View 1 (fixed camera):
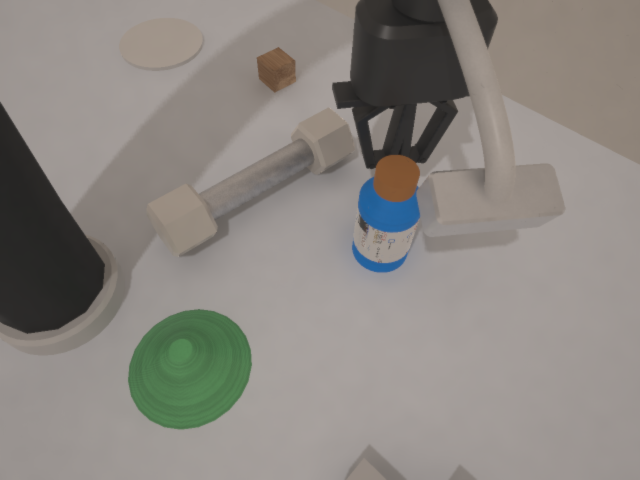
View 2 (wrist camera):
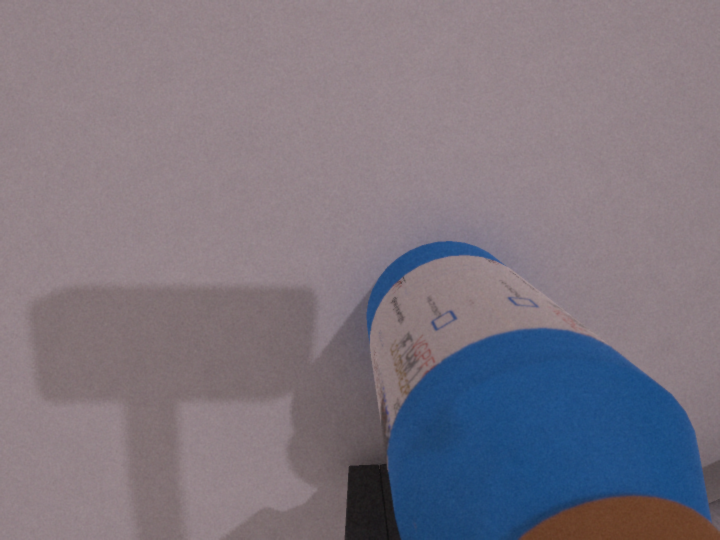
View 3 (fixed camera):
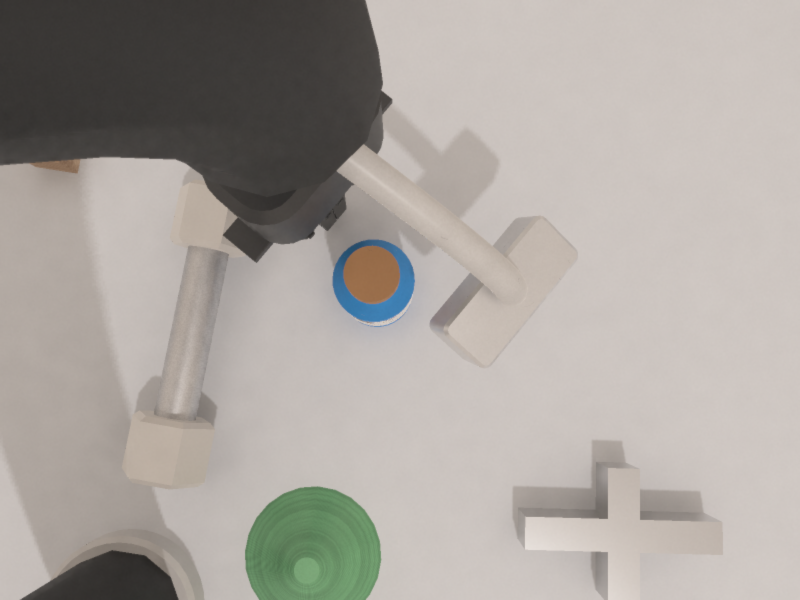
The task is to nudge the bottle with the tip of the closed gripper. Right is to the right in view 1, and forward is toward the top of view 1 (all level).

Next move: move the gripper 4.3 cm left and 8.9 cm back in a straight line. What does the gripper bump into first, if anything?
The bottle
